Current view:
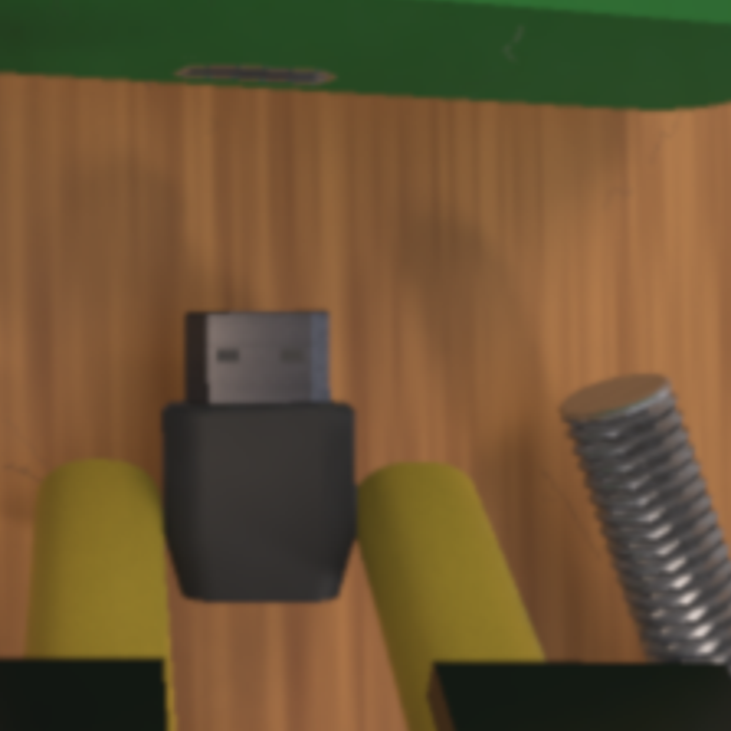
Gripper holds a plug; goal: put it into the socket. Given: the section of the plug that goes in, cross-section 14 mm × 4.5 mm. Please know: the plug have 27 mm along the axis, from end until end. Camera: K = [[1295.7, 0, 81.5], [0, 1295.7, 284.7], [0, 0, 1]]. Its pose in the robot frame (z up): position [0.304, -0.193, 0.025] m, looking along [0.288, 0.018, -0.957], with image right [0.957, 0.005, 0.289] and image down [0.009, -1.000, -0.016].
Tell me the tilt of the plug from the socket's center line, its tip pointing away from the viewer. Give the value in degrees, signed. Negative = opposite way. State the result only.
0

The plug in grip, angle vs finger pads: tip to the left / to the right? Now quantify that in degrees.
Left, 1°

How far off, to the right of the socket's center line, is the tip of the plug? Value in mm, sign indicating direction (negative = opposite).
-0.2

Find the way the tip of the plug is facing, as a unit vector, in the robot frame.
[-0.01, 1.00, 0.00]

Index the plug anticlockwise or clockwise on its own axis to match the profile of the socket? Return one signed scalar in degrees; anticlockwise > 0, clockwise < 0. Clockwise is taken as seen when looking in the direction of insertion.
-18

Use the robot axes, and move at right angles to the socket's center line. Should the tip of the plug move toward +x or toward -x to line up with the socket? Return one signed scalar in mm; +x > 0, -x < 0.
0.1
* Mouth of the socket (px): (259, 73)
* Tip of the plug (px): (256, 310)
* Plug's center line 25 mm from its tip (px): (258, 568)
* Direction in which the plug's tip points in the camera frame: [-0.01, -1.00, 0.01]
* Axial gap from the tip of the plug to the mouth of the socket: 23.2 mm
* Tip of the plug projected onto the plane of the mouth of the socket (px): (257, 74)
